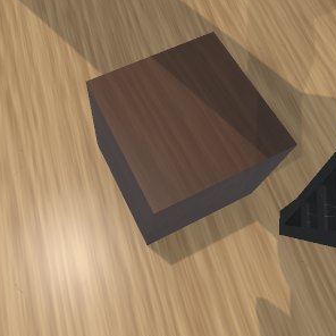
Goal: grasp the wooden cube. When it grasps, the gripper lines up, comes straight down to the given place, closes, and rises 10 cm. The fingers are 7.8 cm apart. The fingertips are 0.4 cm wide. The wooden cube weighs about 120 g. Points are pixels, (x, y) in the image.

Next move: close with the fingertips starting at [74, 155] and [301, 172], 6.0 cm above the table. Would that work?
No
